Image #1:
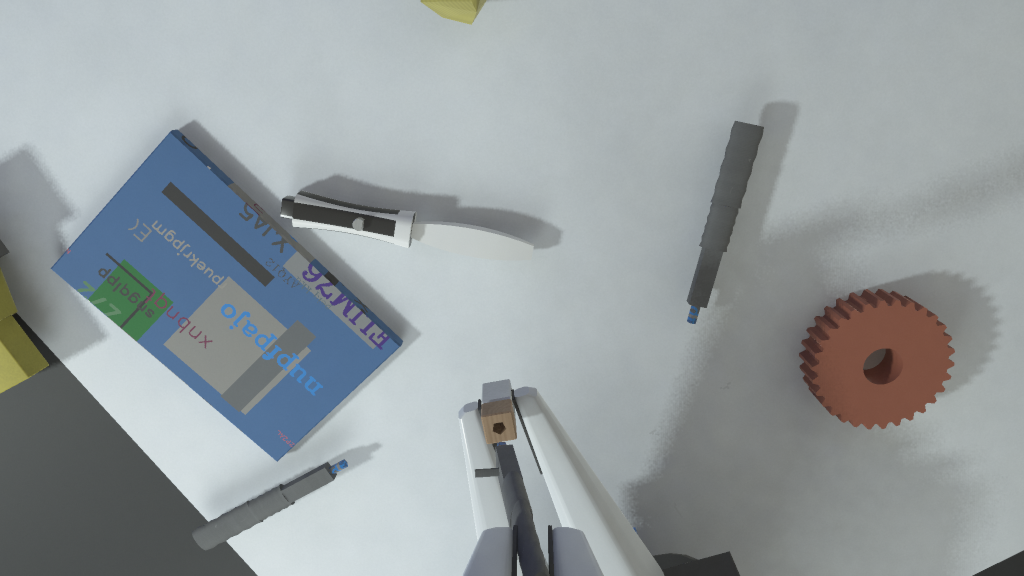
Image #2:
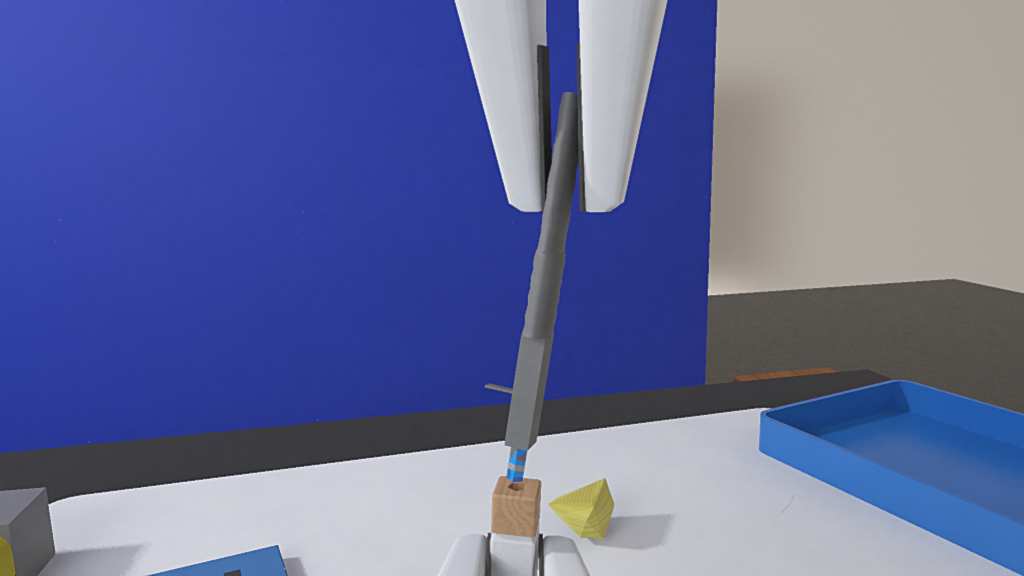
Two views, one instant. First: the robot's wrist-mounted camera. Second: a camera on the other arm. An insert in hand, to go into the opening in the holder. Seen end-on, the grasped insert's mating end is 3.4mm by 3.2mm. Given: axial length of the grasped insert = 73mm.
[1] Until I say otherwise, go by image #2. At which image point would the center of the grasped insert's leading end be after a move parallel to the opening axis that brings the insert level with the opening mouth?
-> (514, 495)
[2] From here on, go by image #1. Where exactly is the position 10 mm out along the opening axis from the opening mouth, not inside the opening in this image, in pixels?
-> (499, 445)
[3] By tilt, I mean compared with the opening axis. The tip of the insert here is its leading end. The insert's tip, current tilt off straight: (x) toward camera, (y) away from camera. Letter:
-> y
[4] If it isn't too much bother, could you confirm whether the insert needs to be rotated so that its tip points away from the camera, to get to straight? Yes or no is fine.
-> No
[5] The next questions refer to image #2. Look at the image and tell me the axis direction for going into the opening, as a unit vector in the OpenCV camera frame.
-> [-0.03, 0.98, 0.19]
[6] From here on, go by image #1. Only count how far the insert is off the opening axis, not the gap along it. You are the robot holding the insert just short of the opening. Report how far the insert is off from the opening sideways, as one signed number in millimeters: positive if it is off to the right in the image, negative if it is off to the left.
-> +0.6 mm
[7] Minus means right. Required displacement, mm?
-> 0.6 mm
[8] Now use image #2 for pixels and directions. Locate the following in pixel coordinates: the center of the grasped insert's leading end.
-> (515, 479)
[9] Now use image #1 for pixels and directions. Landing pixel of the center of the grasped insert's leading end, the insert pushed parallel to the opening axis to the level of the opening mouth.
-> (501, 440)
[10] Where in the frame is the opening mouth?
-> (499, 428)
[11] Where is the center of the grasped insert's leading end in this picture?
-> (501, 446)
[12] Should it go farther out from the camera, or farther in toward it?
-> Farther in toward the camera, 4.0 mm.
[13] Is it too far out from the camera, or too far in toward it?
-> Too far out from the camera, 4.0 mm.
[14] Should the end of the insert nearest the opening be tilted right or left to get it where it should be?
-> right
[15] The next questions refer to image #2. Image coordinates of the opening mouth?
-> (517, 486)
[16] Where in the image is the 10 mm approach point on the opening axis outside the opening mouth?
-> (519, 439)
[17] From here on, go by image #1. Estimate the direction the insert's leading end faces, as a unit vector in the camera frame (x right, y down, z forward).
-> [-0.11, -0.16, 0.98]
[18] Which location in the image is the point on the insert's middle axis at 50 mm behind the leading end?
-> (524, 534)
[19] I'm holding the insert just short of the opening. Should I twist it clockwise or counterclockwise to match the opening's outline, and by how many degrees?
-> Counterclockwise, 9 degrees.
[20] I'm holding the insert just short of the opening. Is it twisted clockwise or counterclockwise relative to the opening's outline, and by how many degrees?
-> Clockwise, 9 degrees.
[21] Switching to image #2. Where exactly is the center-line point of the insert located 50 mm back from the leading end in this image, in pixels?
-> (555, 223)
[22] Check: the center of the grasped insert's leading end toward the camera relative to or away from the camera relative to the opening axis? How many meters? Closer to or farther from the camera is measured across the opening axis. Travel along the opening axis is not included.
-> Toward, 0.0040 m
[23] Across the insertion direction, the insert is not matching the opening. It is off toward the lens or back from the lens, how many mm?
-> Toward the lens, 4.0 mm.
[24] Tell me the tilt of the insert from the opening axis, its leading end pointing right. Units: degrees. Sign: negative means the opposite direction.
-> -7
